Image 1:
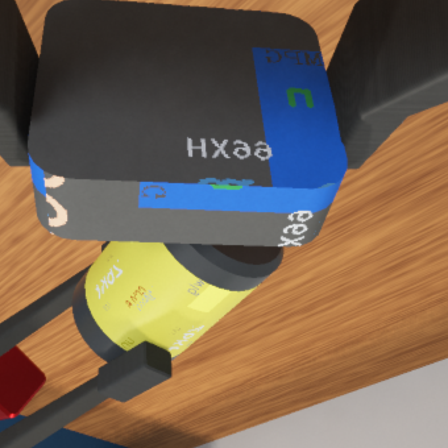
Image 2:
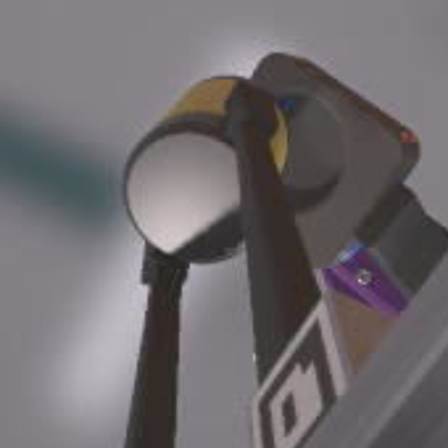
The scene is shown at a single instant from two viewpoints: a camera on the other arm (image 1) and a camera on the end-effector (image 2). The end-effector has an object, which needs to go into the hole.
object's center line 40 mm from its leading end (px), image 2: (201, 181)
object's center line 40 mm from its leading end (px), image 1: (142, 303)
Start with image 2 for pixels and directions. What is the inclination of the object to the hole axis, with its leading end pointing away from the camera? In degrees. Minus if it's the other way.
21
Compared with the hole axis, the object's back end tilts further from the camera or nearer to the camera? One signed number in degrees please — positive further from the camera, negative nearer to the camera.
-21
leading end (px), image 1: (231, 210)
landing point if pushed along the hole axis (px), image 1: (245, 152)
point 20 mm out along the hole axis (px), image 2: (255, 151)
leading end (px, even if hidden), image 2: (231, 130)
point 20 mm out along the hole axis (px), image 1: (182, 213)
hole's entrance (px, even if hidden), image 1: (192, 148)
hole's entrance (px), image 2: (288, 150)
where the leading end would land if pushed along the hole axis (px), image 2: (261, 131)
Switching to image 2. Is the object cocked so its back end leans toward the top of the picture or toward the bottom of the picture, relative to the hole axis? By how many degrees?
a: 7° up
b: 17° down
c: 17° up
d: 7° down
b
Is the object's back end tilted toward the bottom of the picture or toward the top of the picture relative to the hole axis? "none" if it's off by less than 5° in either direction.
down
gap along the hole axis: 18 mm
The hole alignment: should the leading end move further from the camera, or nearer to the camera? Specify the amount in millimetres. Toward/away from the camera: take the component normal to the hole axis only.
nearer, 9 mm
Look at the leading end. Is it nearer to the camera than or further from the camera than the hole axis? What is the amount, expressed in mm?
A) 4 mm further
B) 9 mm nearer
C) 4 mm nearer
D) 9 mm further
D
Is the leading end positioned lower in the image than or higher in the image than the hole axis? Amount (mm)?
higher, 6 mm
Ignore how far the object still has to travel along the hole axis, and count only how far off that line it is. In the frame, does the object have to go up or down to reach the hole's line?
It has to go down in the frame.
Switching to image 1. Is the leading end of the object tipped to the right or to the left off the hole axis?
right
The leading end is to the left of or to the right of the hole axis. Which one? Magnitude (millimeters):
right, 10 mm
